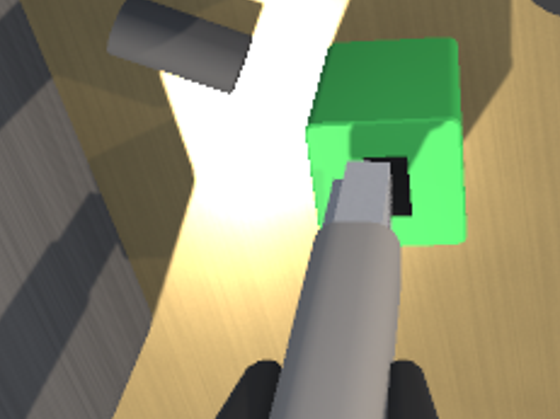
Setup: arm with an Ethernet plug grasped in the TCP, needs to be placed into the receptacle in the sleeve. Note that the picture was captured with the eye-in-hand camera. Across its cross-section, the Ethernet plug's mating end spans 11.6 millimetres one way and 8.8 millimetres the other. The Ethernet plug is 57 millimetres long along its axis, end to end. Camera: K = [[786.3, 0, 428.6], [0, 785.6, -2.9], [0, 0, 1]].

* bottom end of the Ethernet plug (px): (370, 191)
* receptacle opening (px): (388, 187)
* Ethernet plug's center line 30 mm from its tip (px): (343, 350)
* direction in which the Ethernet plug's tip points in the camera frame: [0.04, -0.41, 0.91]
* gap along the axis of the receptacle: 6 mm
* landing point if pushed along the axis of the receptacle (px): (373, 167)
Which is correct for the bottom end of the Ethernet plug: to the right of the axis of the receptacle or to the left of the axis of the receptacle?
left
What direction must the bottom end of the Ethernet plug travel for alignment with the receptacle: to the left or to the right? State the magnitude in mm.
right, 3 mm
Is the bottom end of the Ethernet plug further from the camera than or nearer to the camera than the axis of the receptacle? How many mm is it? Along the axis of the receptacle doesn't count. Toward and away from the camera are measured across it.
nearer, 4 mm
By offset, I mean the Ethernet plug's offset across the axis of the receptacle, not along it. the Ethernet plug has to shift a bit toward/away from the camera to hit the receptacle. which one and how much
away, 4 mm
